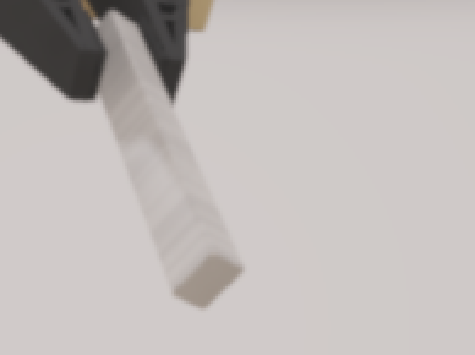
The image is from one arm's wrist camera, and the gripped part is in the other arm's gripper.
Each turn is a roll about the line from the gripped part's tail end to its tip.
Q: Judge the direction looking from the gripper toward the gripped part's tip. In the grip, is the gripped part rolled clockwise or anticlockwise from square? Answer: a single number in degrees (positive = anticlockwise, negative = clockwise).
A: 26
